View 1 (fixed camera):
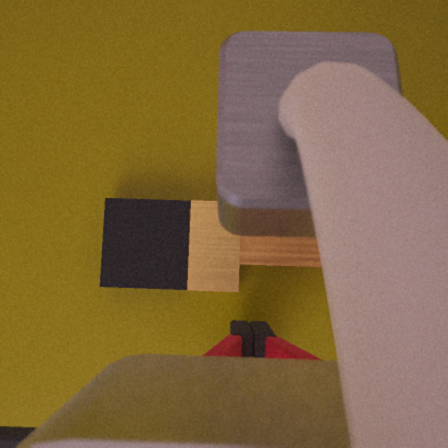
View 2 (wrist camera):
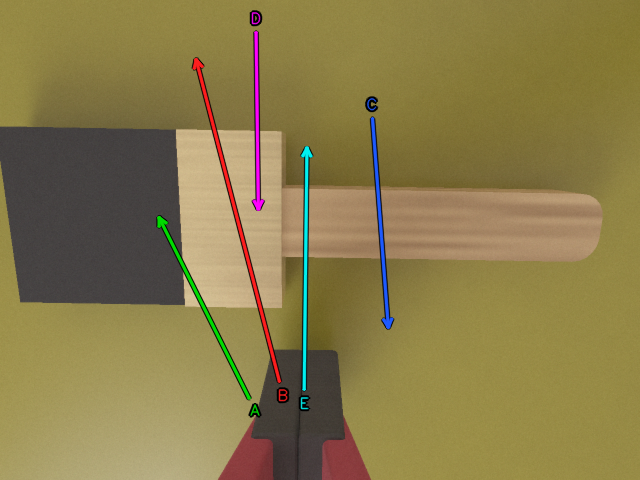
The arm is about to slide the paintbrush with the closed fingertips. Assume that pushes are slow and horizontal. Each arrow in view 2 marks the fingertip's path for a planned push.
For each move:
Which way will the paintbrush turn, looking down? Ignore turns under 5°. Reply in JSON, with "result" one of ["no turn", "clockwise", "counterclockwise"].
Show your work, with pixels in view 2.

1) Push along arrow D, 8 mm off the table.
Center of mass: (257, 219)
Path: (256, 32) to (258, 208)
Looking along the push, its line passes 1 mm left of the center of mass.
That leaves almost no lever to turn it.
Answer: {"result": "no turn"}
